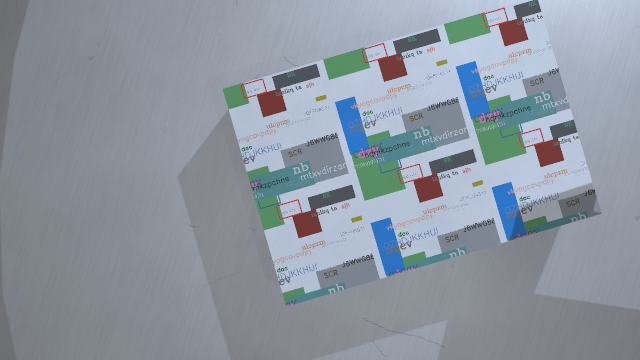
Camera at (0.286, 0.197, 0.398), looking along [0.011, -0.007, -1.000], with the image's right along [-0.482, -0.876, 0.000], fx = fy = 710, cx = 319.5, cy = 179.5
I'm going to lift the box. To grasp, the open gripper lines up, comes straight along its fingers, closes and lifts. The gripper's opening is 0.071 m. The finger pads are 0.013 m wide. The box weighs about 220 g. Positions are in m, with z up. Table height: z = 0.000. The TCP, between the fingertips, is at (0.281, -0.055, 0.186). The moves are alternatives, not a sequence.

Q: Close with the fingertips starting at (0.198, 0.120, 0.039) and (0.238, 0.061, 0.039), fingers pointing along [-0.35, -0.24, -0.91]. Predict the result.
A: It slips out as the fingers close.

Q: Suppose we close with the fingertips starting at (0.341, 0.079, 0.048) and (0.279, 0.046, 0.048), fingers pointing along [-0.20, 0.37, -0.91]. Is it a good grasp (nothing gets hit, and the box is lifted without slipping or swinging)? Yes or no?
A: No
